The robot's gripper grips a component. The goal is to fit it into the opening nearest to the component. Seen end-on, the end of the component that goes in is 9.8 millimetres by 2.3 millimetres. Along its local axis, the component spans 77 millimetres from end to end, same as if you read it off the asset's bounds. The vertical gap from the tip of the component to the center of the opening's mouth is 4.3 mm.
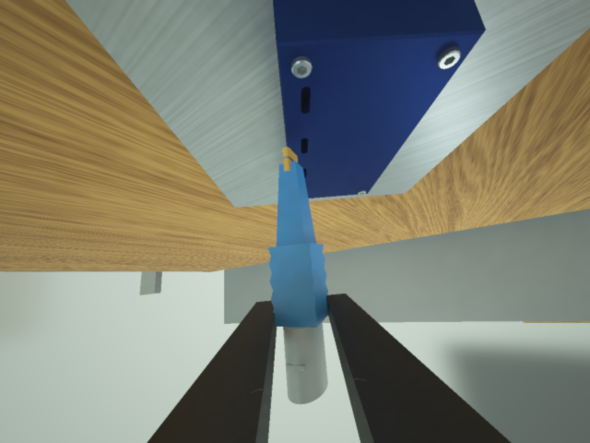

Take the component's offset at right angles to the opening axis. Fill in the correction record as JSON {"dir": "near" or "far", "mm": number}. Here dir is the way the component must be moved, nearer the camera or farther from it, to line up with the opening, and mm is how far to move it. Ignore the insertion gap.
{"dir": "far", "mm": 4}

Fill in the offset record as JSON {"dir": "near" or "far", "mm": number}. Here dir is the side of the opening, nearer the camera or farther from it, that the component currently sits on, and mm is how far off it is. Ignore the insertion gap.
{"dir": "near", "mm": 4}

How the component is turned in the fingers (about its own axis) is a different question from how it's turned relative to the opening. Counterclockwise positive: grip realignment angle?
-22°

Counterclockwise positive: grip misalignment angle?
+22°

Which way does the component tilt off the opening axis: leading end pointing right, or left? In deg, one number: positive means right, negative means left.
1

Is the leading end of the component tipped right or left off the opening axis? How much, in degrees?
1° right

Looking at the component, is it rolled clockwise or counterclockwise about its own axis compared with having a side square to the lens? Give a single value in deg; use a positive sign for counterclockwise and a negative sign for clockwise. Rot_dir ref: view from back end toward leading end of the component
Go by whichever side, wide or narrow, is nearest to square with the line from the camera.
21

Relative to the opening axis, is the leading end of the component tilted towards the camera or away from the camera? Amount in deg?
6° towards

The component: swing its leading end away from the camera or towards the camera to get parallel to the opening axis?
away

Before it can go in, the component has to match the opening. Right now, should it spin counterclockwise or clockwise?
clockwise

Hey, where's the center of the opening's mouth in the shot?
(304,146)

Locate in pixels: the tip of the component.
(290,152)

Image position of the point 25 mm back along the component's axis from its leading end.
(295,221)

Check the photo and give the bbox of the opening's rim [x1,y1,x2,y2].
[300, 138, 308, 153]

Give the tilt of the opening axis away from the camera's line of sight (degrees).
57

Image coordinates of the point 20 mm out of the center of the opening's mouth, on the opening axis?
(309,195)

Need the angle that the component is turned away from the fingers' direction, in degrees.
70

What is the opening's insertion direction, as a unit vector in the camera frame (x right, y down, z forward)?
[-0.09, -0.96, 0.26]

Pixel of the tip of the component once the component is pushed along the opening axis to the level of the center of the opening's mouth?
(289,141)

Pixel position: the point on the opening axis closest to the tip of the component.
(305,156)
